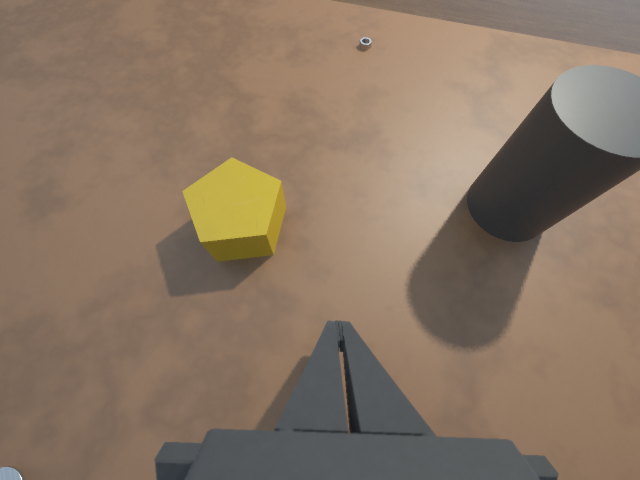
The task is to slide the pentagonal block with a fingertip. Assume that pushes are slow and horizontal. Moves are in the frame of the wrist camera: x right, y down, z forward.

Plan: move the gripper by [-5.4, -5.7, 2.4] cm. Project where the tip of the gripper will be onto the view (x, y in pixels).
[245, 220]

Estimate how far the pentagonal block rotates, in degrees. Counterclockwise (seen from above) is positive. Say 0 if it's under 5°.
0
